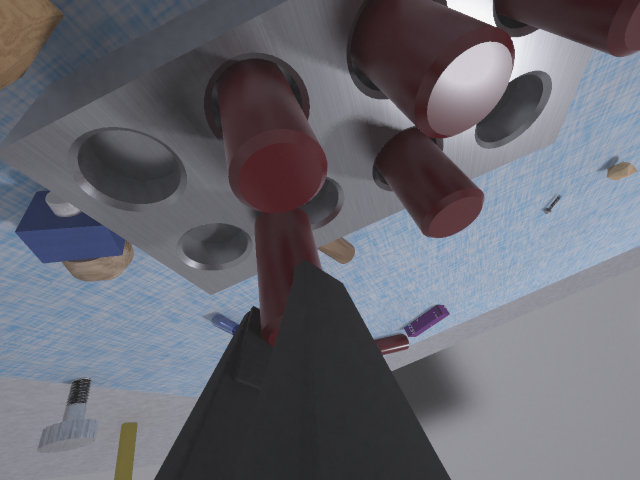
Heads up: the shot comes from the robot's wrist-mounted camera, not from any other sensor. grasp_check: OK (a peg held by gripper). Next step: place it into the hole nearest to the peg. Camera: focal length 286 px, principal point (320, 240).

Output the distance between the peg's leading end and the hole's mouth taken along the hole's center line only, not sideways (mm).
3 mm
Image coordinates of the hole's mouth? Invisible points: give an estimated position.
(309, 206)
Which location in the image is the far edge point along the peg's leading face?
(287, 238)
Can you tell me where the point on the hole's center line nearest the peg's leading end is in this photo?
(311, 211)
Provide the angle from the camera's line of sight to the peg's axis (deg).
43.0°
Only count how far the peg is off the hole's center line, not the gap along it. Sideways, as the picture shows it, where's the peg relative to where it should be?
Too far left
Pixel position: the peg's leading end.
(282, 223)
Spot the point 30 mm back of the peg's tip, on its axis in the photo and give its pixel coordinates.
(291, 279)
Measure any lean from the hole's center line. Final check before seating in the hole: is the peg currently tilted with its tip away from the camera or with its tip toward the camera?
It is tilted with its tip 3.7° away from the camera.
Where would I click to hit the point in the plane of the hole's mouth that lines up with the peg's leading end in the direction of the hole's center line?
(280, 218)
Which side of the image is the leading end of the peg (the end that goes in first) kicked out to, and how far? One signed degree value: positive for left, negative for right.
-3.9°
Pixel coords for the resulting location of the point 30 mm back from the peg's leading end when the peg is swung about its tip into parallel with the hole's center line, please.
(297, 280)
